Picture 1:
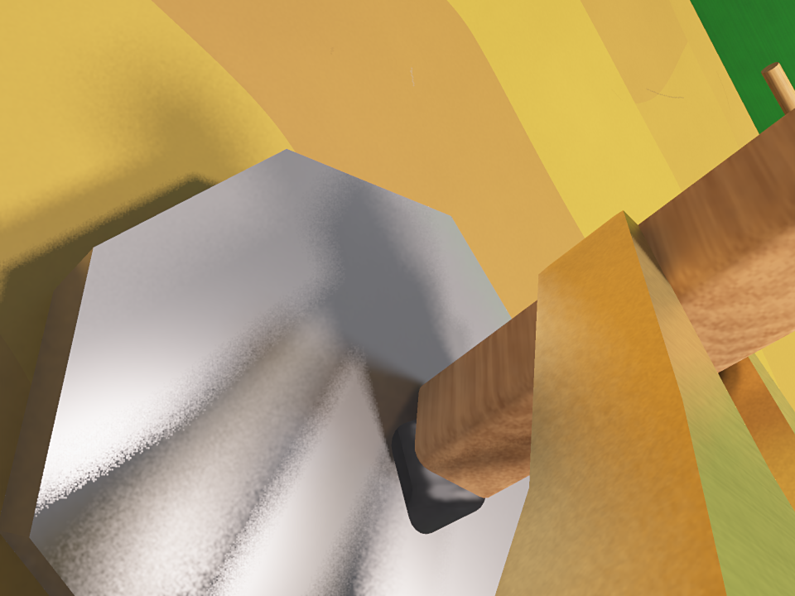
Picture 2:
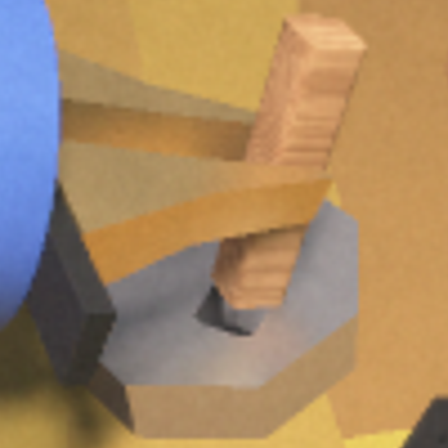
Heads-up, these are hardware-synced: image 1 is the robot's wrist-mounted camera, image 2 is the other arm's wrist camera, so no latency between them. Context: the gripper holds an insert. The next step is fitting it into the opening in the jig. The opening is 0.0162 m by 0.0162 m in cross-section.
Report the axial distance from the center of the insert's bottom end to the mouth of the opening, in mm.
3.2 mm

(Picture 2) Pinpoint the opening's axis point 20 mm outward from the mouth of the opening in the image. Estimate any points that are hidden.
[229, 249]

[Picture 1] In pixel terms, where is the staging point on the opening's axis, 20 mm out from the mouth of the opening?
[543, 463]

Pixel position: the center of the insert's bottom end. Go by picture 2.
[246, 288]

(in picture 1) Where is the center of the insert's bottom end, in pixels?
[456, 439]

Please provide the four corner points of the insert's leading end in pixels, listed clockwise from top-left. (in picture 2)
[207, 271], [261, 268], [287, 305], [231, 309]

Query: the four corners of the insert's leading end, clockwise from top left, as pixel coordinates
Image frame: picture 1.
[419, 377], [492, 419], [494, 504], [413, 462]

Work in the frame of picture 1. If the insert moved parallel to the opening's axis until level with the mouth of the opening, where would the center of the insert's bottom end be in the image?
[442, 440]

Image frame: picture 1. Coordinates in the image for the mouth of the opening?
[441, 468]

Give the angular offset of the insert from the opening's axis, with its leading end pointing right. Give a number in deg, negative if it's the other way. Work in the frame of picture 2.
-18

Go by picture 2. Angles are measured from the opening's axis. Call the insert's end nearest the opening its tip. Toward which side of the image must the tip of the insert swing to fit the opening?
Right

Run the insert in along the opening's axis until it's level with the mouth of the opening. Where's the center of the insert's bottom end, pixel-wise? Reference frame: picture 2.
[247, 297]

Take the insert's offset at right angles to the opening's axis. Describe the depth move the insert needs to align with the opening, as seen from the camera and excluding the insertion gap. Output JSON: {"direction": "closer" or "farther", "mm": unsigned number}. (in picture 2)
{"direction": "closer", "mm": 2.5}

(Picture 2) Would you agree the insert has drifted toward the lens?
No

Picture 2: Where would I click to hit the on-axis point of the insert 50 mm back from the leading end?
[301, 108]

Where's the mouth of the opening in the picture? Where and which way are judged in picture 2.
[235, 306]

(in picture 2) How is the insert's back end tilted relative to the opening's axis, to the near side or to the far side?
far side

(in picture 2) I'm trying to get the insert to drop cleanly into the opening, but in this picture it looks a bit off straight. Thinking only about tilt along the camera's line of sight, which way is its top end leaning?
Away from the camera

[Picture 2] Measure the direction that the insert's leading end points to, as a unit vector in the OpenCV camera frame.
[-0.29, 0.77, 0.57]

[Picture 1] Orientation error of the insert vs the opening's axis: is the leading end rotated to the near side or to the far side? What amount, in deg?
near side, 6°

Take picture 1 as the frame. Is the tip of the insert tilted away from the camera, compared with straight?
No
